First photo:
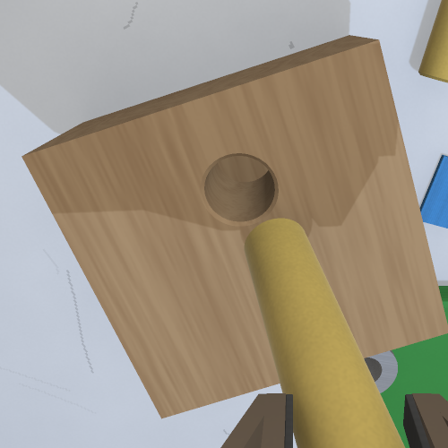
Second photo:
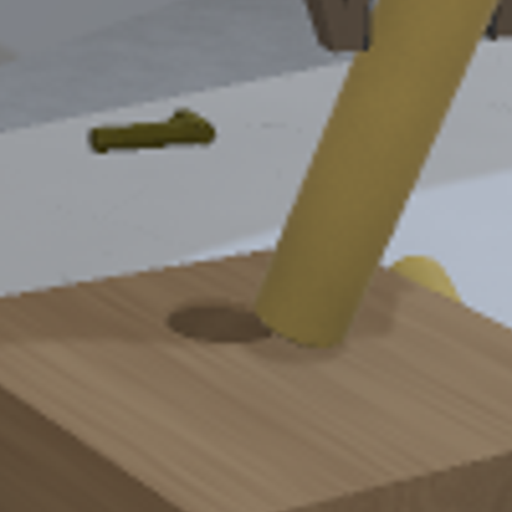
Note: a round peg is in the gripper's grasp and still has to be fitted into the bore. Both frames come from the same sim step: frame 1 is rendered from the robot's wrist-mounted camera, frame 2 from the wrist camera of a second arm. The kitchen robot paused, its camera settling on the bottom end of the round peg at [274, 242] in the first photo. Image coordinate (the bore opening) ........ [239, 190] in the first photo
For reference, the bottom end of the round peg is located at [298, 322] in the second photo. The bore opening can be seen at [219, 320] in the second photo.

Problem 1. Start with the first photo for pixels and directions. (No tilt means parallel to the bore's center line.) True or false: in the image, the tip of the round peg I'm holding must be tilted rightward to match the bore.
True

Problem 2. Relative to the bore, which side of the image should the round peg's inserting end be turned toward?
Right

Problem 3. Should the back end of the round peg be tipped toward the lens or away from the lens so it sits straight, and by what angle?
Toward the lens, 12°

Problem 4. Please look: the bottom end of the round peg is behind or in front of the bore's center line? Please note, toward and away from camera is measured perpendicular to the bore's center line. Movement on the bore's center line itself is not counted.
Behind

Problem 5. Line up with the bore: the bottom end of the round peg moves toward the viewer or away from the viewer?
Toward

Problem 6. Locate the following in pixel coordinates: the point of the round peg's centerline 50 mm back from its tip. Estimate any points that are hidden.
[345, 436]

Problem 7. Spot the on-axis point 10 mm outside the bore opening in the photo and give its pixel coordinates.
[237, 206]

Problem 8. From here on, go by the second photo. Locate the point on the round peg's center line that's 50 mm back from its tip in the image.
[426, 25]

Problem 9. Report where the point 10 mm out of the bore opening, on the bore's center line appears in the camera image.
[225, 260]

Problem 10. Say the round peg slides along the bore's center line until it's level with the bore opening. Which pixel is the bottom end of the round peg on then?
[296, 346]

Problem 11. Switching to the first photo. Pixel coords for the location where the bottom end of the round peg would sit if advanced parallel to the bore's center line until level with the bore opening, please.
[274, 235]
